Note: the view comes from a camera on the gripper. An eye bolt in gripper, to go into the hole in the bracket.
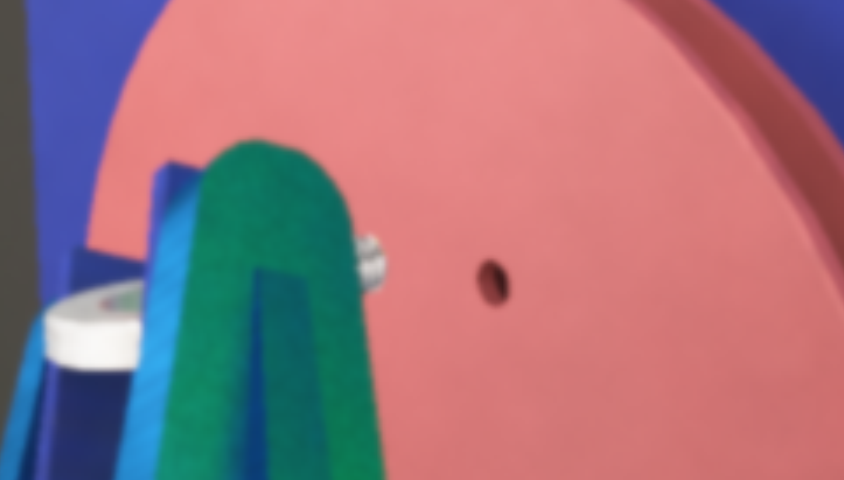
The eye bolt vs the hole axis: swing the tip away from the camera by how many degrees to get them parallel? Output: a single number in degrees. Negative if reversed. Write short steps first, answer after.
Tip at [369, 262]
20 mm back along its center line: [119, 327]
If it were straight, that would be at [113, 308]
The difference has a component of 2.3 px closer to the camera
At about 7.55 px/mm, that's 2.3 / 7.55 = 0.3 mm
Its back end leans asin(0.3 / 20) = 1° that way, so its tip points farther from the camera
So: -1

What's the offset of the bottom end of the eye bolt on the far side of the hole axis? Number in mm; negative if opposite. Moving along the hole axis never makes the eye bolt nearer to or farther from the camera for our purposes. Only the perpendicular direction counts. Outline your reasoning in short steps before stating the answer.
Tip at [369, 262], hole at [493, 283]
Gap along the axis ≈ 25.9 mm
Pushed straight in, it lands at [616, 218]
Its miss has a component of 134.0 px closer to the camera
Scale that way ≈ 8.38 px/mm
Offset = 134.0 / 8.38 = 16.0 mm
So: -16.0

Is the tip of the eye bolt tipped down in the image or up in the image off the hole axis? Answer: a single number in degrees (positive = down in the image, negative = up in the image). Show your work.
Tip at [369, 262]
20 mm back along its center line: [119, 327]
If it were straight, that would be at [113, 308]
The difference has a component of 19.6 px down in the image
At about 16.98 px/mm, that's 19.6 / 16.98 = 1.2 mm
Its back end leans asin(1.2 / 20) = 3° that way, so its tip points up in the image
So: -3
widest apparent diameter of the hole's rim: 49 px
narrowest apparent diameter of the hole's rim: 32 px
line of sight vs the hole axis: 47°
